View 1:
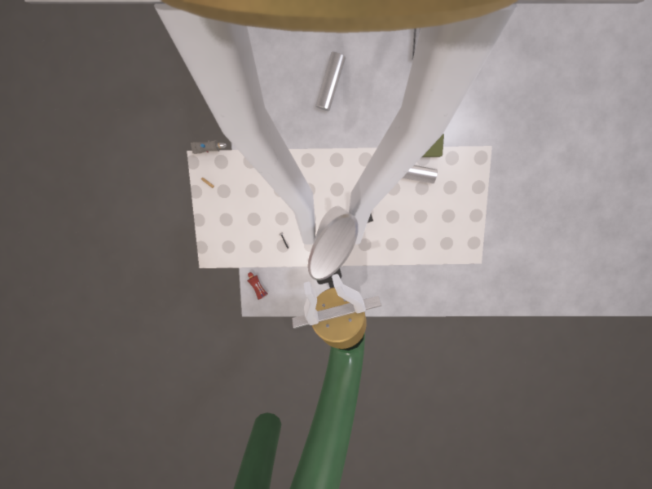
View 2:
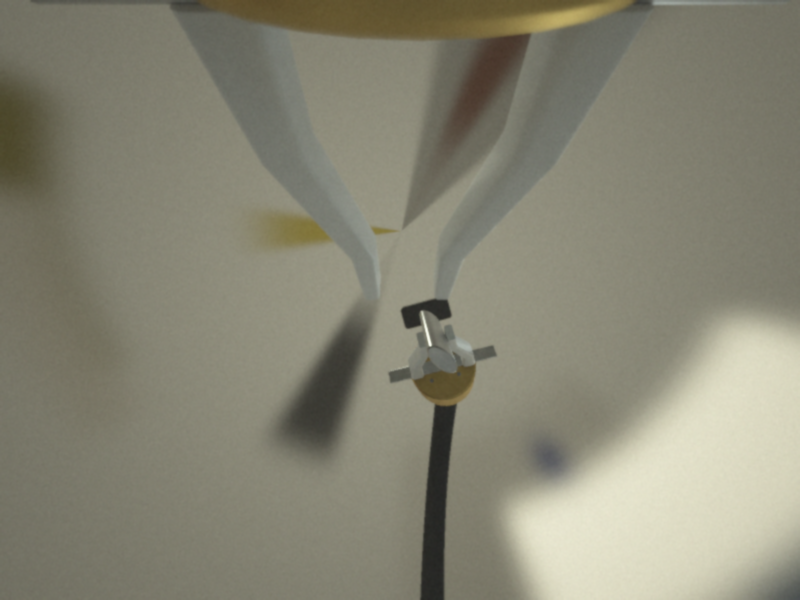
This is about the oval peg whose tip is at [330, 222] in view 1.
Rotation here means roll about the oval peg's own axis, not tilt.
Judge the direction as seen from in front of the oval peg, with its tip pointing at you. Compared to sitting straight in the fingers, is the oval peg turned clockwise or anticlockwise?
Anticlockwise
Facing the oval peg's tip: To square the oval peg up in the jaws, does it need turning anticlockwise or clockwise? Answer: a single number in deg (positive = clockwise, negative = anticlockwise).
31
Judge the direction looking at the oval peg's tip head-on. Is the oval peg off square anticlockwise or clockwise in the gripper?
Anticlockwise
